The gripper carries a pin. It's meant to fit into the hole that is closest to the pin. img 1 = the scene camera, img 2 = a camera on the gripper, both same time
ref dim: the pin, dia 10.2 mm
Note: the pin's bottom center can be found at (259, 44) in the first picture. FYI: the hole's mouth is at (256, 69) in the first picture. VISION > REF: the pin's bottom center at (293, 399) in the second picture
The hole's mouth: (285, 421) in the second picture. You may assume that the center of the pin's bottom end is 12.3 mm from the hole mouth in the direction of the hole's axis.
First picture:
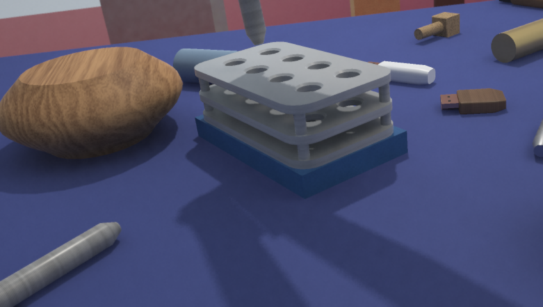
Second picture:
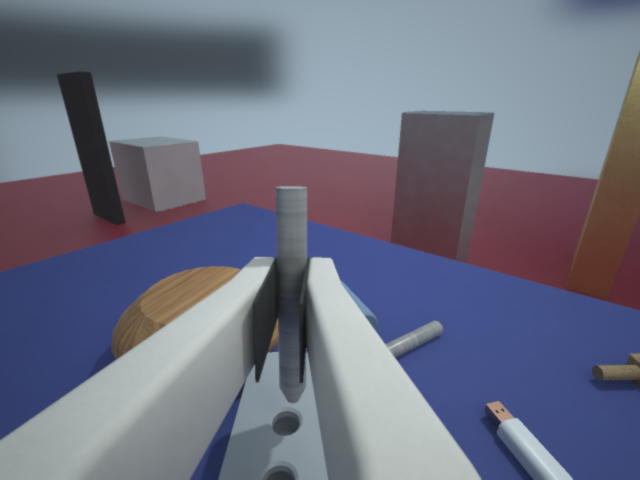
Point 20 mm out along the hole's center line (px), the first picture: (250, 30)
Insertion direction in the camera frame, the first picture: [0.13, 0.90, 0.42]
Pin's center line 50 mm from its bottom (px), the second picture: (292, 272)
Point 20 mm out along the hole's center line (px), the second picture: (283, 382)
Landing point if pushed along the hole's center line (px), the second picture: (294, 422)
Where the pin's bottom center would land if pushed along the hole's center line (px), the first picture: (262, 67)
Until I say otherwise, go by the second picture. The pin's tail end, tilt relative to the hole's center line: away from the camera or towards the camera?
Away
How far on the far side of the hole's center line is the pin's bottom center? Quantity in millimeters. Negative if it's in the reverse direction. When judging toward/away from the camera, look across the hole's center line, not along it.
-1.1
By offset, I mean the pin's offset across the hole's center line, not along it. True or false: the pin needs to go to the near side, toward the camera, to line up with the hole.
False
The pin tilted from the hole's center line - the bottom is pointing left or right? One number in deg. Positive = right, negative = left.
-2
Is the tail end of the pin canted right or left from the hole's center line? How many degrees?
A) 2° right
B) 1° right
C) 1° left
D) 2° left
A
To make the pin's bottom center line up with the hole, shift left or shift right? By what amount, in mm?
Left, 3.1 mm
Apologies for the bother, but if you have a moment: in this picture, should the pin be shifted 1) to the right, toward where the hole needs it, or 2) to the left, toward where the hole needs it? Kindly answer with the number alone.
2
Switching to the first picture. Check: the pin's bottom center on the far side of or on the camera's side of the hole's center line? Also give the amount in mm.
Far side, 1.1 mm
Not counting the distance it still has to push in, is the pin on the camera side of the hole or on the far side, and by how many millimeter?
On the far side, 1.1 mm.
